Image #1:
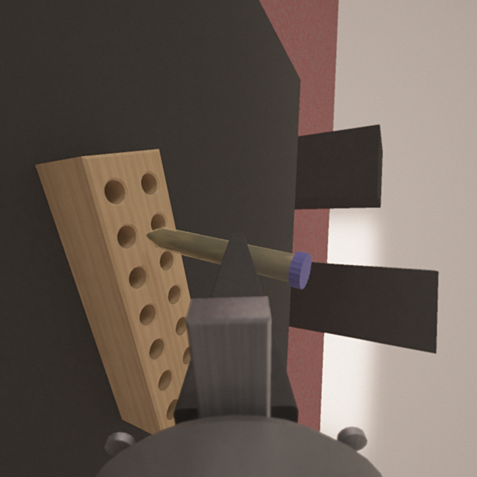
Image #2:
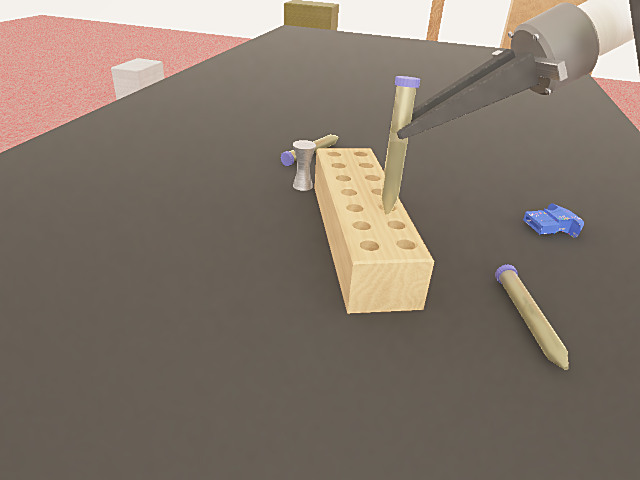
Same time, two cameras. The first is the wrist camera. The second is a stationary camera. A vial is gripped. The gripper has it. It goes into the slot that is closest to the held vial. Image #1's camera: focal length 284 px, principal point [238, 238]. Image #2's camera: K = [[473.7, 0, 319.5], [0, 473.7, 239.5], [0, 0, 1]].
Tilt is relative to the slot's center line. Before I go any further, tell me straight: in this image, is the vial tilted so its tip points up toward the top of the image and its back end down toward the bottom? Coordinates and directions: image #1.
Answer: Yes

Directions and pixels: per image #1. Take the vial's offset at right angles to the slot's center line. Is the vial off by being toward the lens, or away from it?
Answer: Away from the lens, 9 mm.

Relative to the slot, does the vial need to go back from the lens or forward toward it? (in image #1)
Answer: Forward toward the lens, 9 mm.

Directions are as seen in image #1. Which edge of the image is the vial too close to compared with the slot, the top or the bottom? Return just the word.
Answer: top
